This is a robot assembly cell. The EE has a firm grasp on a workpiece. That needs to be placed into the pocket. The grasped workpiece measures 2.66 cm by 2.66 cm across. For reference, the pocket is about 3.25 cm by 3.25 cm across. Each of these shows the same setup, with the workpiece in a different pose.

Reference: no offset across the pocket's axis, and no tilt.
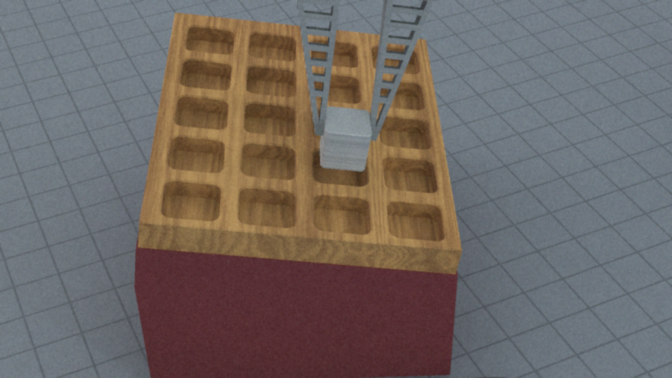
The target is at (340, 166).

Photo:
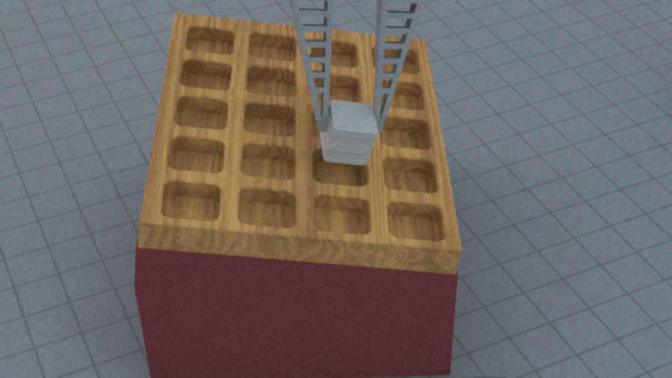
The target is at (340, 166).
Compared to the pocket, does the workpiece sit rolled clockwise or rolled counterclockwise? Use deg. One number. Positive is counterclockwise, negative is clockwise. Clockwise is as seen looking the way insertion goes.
6

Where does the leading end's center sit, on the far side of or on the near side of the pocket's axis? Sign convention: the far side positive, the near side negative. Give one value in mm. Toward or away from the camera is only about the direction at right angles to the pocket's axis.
3

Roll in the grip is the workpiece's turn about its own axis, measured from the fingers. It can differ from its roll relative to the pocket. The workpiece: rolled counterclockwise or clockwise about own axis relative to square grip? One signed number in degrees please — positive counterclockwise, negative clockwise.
0

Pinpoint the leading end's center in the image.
(342, 149)

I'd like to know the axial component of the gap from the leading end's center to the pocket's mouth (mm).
11

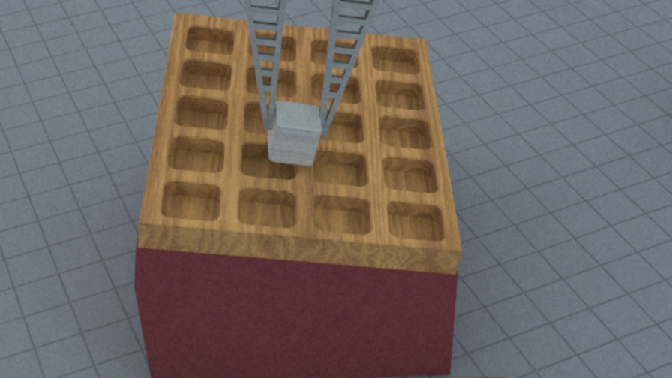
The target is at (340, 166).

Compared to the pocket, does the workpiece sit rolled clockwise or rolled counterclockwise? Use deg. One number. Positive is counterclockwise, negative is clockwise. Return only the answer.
4

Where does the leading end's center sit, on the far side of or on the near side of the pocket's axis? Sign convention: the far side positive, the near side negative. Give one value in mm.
0

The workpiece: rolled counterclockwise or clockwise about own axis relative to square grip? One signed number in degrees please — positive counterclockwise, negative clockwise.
4

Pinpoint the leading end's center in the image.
(289, 151)

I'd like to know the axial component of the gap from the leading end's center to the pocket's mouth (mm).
6

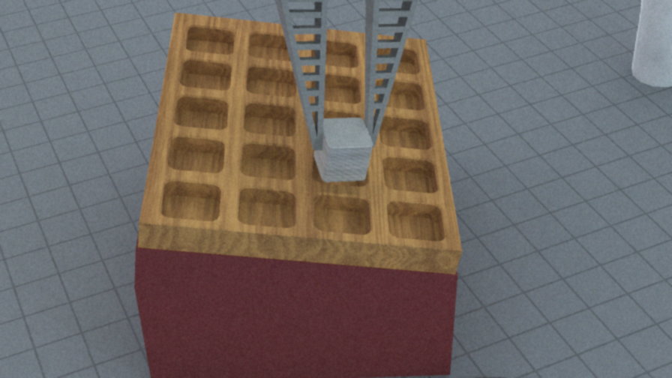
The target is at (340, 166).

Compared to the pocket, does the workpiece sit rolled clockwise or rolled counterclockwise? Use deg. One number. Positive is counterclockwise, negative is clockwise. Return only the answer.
12

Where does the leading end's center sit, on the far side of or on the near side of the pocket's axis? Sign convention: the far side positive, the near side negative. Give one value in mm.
-13

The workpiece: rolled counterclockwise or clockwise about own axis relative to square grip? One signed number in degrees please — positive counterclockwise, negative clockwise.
-1

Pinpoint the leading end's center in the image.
(339, 166)

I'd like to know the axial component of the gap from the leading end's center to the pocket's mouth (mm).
10

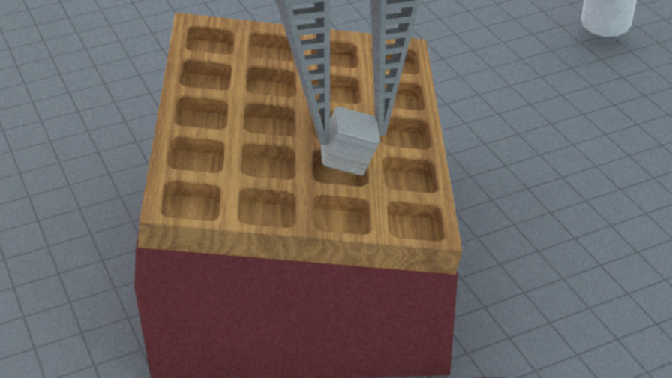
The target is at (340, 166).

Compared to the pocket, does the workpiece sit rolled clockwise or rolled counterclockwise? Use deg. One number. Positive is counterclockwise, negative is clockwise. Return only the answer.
2

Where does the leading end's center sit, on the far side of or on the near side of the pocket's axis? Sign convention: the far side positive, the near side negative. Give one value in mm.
-1

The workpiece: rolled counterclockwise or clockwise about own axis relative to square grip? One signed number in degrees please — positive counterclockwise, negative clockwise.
-20

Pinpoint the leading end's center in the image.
(341, 157)

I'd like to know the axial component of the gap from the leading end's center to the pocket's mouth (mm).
8

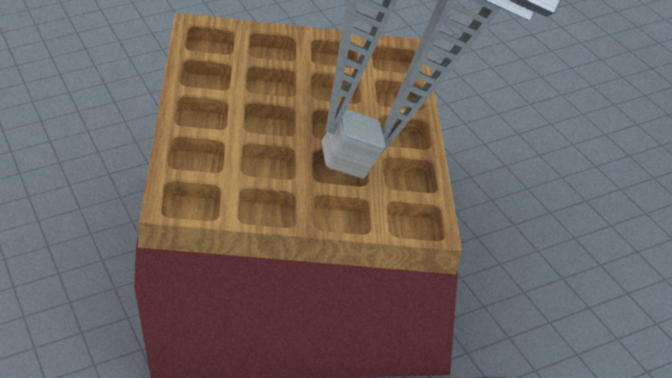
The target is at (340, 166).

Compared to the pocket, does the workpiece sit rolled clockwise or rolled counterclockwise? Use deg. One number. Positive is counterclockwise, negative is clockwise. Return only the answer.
6

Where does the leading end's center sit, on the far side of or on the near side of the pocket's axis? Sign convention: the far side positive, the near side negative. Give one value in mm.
0

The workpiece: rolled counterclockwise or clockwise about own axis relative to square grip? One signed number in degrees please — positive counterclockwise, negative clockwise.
6

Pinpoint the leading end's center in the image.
(342, 159)

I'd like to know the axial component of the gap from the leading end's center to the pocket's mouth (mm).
6

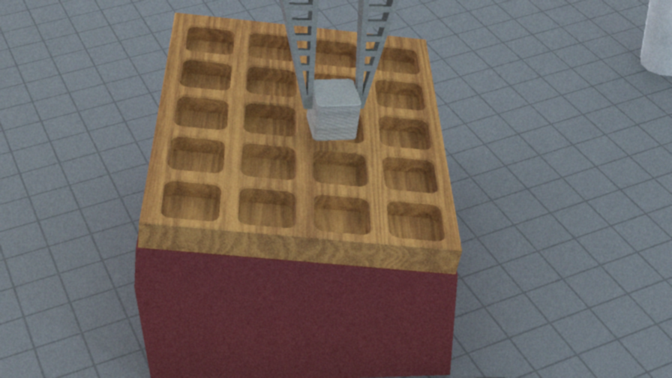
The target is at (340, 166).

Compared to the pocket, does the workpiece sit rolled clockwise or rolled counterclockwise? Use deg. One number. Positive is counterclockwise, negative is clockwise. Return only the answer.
10

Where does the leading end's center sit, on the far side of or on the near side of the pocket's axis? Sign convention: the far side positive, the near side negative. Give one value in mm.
20

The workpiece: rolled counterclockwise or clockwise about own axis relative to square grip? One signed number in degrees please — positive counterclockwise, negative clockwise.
0

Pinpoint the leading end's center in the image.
(330, 127)

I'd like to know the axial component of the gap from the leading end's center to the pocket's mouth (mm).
14

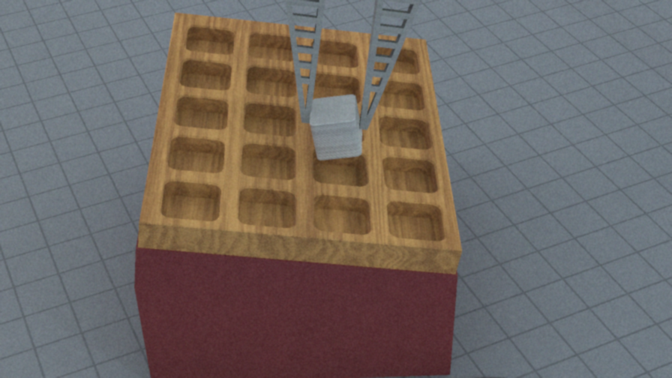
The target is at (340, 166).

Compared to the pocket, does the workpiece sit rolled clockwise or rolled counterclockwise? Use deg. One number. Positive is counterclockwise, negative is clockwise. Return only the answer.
-3

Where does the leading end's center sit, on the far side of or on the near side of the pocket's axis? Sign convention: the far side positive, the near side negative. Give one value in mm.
2

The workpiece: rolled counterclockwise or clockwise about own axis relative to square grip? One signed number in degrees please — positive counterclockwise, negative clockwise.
-2

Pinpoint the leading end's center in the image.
(339, 145)

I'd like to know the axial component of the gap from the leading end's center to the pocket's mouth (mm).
15
